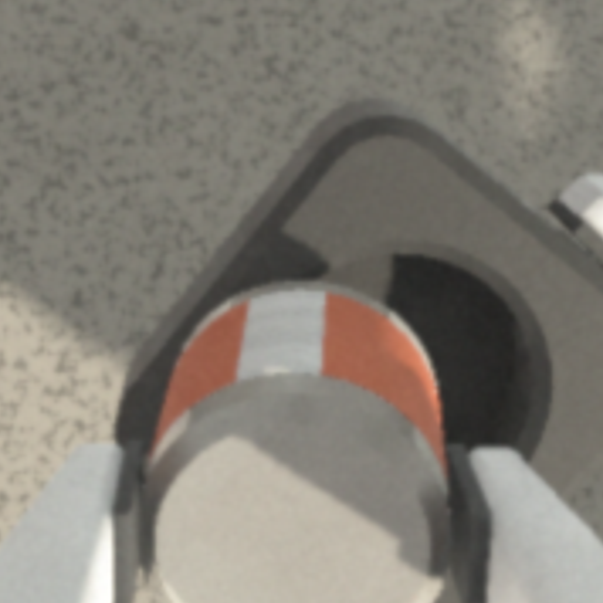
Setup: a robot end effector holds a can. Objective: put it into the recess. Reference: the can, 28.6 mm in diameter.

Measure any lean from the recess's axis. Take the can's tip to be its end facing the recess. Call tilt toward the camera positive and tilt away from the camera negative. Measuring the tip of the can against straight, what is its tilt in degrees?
+5°
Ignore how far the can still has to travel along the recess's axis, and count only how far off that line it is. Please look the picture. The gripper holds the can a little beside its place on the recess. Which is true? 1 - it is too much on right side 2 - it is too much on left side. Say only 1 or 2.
2
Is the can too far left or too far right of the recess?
left
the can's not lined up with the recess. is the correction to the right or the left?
to the right
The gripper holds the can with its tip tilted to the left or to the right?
The tip is tilted to the right.
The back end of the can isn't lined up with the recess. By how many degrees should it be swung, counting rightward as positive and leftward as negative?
+5°
